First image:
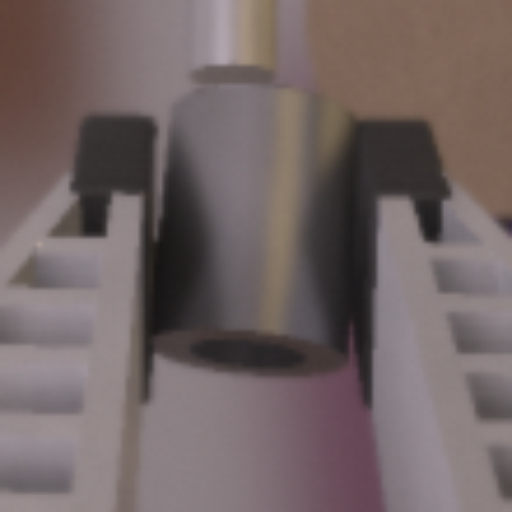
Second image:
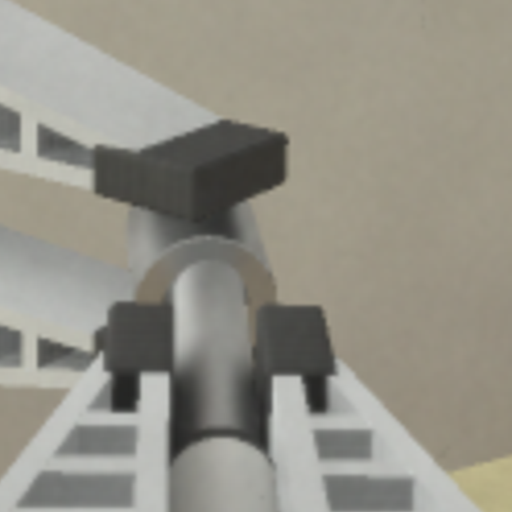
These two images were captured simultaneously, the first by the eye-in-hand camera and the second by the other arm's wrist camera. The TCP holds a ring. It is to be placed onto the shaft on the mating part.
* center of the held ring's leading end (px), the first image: (264, 116)
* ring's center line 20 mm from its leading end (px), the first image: (248, 340)
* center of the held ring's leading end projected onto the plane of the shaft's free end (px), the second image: (206, 316)

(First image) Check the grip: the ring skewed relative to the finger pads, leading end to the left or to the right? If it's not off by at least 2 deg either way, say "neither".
right
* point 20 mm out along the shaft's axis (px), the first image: (231, 300)
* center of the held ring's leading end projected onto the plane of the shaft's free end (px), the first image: (264, 76)
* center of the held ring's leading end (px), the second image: (205, 303)
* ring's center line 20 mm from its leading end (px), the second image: (191, 232)
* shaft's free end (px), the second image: (209, 293)
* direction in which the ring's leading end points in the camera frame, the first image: [0.10, -0.88, 0.47]
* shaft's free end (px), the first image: (232, 76)
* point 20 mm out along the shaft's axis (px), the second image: (206, 232)
